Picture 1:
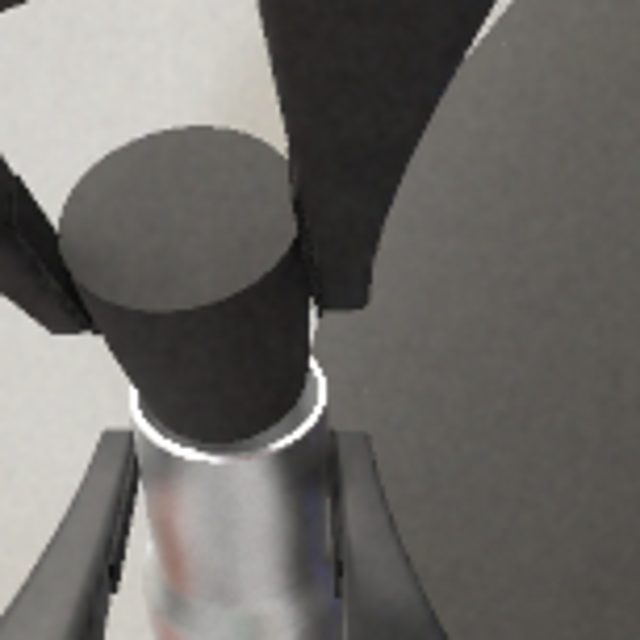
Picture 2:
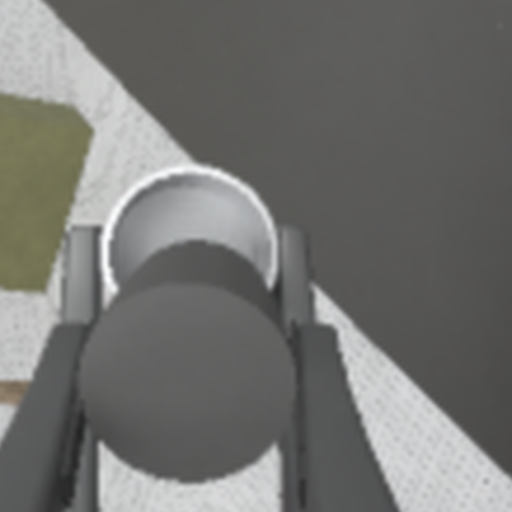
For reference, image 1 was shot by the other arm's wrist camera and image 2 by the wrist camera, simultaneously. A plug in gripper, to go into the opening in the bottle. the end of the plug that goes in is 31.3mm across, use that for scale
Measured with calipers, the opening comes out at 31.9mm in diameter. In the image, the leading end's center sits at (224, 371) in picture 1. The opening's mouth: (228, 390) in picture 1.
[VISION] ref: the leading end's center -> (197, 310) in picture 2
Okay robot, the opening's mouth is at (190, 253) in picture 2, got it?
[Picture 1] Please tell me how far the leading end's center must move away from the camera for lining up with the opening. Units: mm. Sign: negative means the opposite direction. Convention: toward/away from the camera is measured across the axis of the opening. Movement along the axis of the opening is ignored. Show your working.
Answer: Leading end at (224, 371), opening at (228, 390)
Gap along the axis ≈ 13.4 mm
Pushed straight in, it lands at (229, 432)
Its miss has a component of 41.5 px closer to the camera
Scale that way ≈ 3.87 px/mm
Offset = 41.5 / 3.87 = 10.7 mm
So: 10.7
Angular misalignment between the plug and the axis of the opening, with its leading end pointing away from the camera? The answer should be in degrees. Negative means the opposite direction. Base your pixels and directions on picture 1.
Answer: 16
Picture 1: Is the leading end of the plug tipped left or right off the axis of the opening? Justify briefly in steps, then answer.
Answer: Leading end at (224, 371)
30 mm back along its center line: (189, 249)
If it were straight, that would be at (212, 209)
The difference has a component of 24.8 px left
At about 7.12 px/mm, that's 24.8 / 7.12 = 3.5 mm
Its tail end leans asin(3.5 / 30) = 7° that way, so its leading end points right
So: right
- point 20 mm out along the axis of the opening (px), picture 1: (221, 298)
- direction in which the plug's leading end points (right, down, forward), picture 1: [0.12, 0.75, 0.65]
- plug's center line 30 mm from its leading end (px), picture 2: (189, 368)
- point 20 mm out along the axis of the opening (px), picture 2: (195, 251)
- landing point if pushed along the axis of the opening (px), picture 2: (194, 308)
